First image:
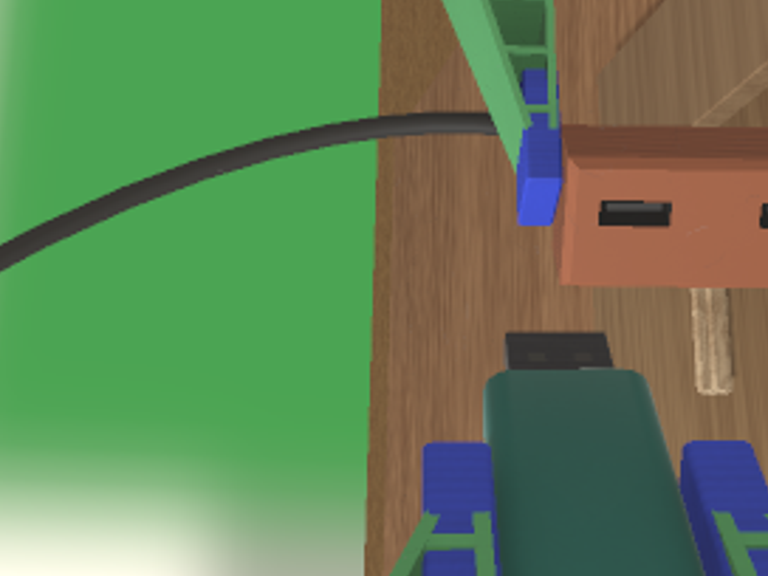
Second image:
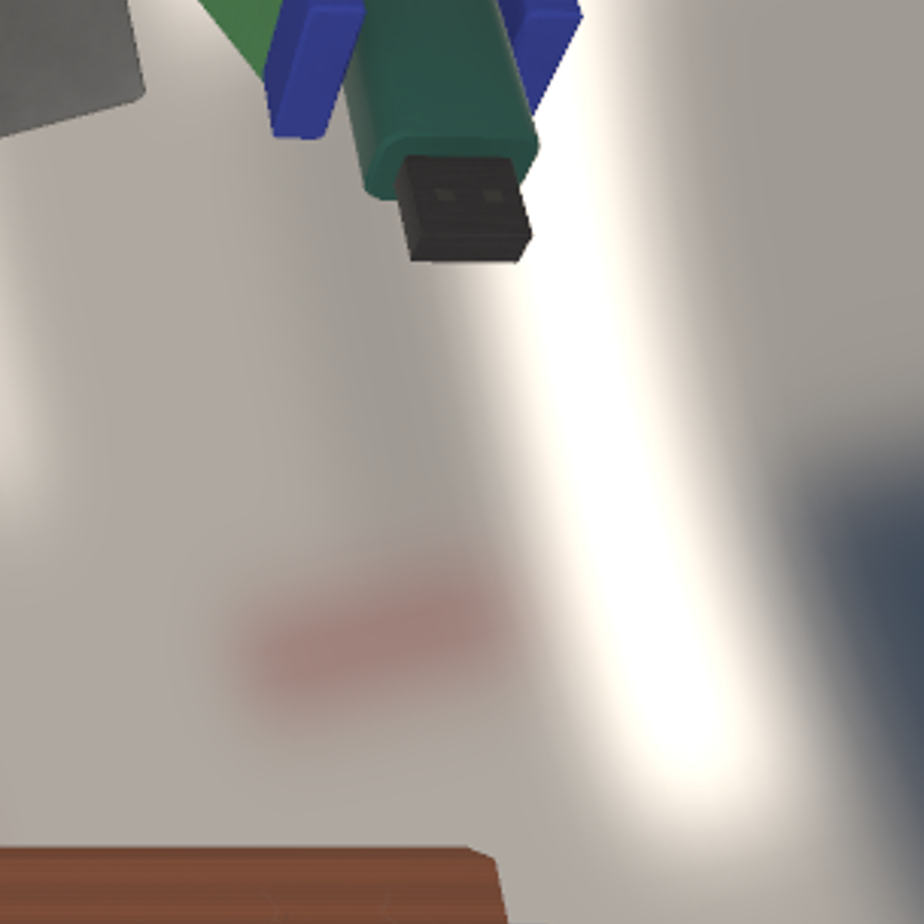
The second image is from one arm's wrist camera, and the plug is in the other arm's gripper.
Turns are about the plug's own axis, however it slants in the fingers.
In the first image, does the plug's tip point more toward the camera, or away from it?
away
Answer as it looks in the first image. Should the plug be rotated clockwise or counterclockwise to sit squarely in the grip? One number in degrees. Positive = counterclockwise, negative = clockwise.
0
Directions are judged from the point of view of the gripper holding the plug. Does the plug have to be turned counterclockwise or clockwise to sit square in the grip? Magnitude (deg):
0°
